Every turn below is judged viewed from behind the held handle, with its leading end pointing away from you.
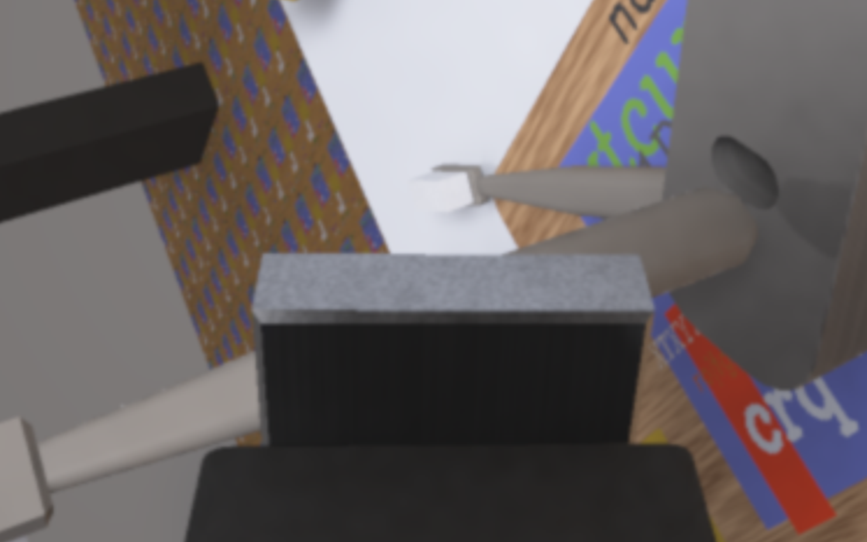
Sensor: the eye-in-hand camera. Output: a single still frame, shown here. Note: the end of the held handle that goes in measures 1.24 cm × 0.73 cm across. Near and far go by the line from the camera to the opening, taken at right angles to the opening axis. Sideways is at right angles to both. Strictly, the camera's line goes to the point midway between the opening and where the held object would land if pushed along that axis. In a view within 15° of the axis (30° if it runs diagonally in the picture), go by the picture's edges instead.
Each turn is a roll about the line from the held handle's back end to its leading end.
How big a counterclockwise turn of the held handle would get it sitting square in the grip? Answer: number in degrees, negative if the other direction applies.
23
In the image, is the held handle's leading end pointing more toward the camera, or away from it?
away
